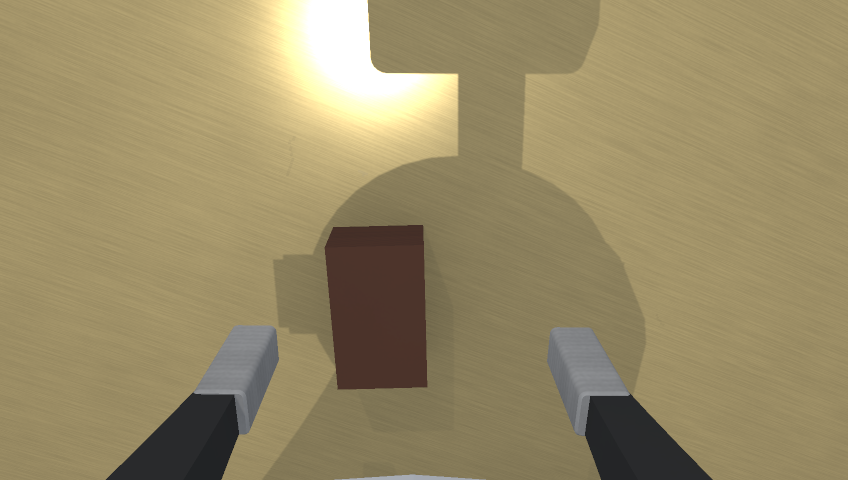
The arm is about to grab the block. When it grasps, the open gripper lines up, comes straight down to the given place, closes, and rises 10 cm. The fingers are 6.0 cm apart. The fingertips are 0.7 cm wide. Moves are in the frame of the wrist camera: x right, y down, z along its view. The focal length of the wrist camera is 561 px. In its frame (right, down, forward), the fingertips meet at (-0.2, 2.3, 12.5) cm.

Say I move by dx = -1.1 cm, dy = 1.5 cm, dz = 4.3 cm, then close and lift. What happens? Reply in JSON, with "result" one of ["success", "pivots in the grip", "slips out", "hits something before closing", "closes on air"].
{"result": "success"}
